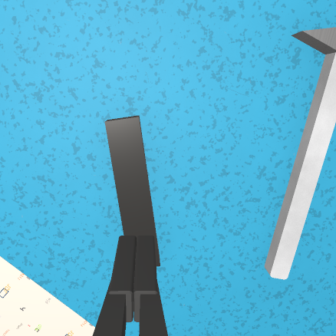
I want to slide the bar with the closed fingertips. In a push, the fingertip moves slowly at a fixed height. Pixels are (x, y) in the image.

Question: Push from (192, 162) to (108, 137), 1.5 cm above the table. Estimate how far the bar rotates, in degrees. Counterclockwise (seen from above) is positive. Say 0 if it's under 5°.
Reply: 25
